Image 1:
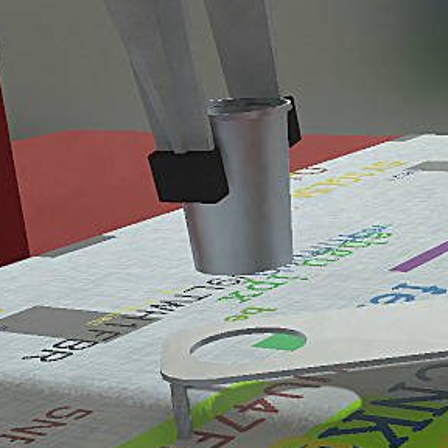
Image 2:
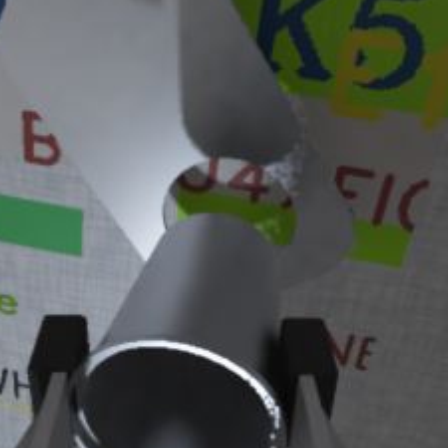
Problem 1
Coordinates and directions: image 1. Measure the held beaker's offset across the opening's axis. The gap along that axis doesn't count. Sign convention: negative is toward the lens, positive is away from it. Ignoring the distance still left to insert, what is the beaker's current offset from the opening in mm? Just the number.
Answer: -2
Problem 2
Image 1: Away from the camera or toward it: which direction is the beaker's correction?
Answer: Away from the camera.
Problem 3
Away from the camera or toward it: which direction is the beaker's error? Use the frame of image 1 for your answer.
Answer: Toward the camera.
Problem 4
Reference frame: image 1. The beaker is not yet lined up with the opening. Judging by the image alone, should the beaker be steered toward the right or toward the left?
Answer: Toward the left
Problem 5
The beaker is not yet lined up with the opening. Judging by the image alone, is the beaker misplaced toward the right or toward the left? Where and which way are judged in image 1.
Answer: Toward the right
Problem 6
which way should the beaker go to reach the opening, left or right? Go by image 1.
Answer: left
